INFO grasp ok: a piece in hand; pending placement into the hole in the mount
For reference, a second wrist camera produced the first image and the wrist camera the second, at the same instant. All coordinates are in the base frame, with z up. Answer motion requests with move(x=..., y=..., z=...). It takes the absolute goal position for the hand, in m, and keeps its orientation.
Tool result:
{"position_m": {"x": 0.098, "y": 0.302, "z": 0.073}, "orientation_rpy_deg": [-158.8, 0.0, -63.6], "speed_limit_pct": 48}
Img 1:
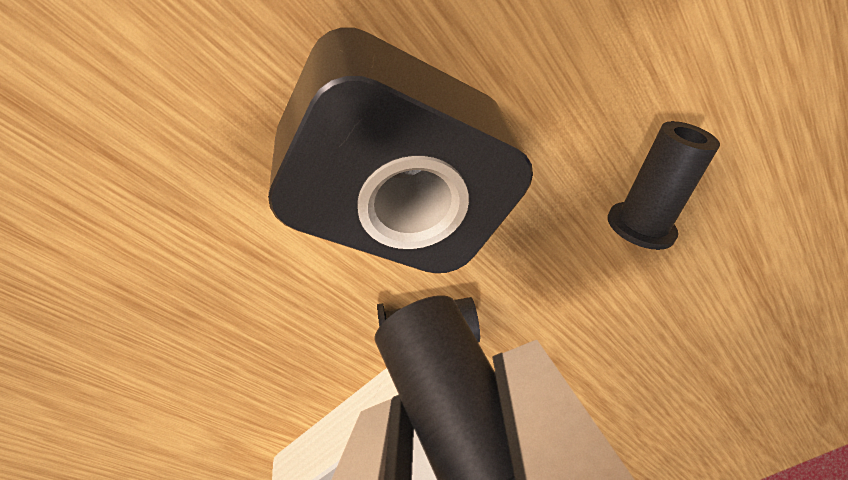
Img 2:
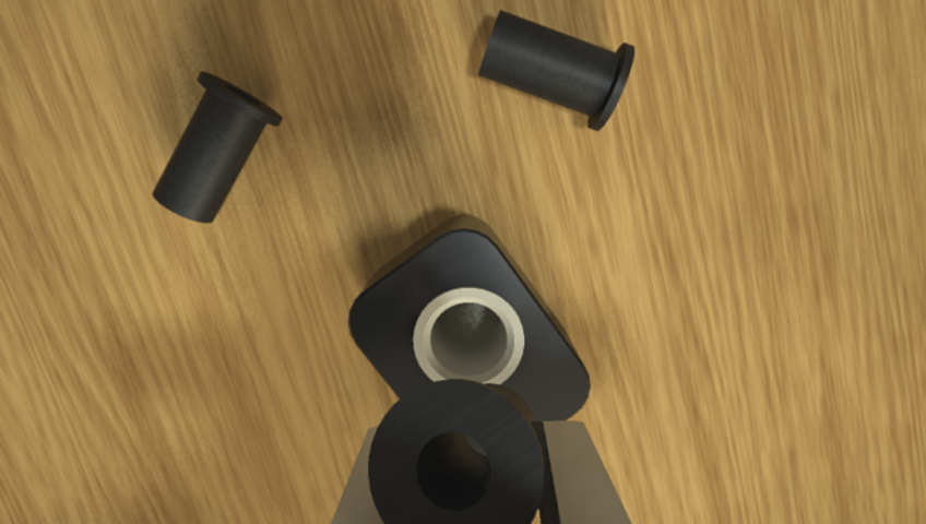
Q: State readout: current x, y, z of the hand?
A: {"x": 0.098, "y": 0.302, "z": 0.073}
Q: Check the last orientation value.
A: [-158.8, 0.0, -63.6]
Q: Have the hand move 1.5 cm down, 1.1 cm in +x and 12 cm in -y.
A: move(x=0.109, y=0.182, z=0.058)
